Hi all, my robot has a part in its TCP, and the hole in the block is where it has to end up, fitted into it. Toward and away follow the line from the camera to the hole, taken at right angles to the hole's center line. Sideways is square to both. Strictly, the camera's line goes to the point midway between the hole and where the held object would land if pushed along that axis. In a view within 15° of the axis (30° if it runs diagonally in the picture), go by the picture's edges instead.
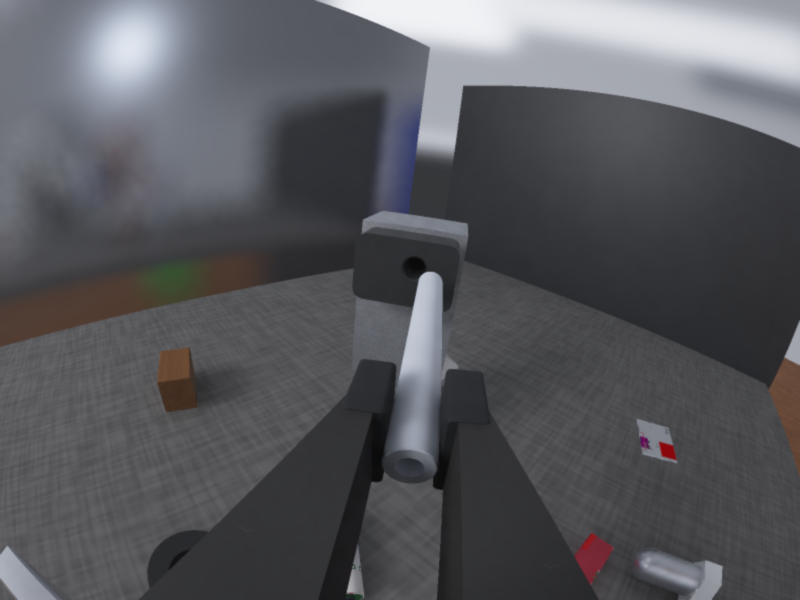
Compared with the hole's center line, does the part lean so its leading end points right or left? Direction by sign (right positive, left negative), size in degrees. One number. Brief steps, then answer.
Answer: Leading end at (430, 283)
50 mm back along its center line: (424, 336)
If it were straight, that would be at (414, 332)
The difference has a component of 11.2 px right
At about 3.26 px/mm, that's 11.2 / 3.26 = 3.4 mm
Its tail end leans asin(3.4 / 50) = 4° that way, so its leading end points left
=> -4

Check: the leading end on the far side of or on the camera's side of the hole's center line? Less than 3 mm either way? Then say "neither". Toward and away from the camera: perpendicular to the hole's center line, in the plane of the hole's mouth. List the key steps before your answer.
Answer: Leading end at (430, 283), hole at (414, 268)
Gap along the axis ≈ 8.9 mm
Pushed straight in, it lands at (432, 277)
Its miss has a component of 0.8 px away from the camera
Scale that way ≈ 2.06 px/mm
Offset = 0.8 / 2.06 = 0.4 mm
=> neither

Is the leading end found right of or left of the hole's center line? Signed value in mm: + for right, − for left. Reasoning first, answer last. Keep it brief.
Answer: Leading end at (430, 283), hole at (414, 268)
Gap along the axis ≈ 8.9 mm
Pushed straight in, it lands at (432, 277)
Its miss has a component of 19.9 px right
Scale that way ≈ 2.16 px/mm
Offset = 19.9 / 2.16 = 9.2 mm
=> +9.2
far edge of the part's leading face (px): (426, 293)
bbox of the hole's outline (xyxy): [402, 257, 425, 279]
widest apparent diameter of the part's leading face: 24 px
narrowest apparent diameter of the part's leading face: 22 px
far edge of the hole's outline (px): (410, 278)
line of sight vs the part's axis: 19 degrees
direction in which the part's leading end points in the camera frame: [0.10, -0.38, 0.92]
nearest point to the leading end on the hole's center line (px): (411, 274)
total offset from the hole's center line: 9.2 mm
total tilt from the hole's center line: 4 degrees
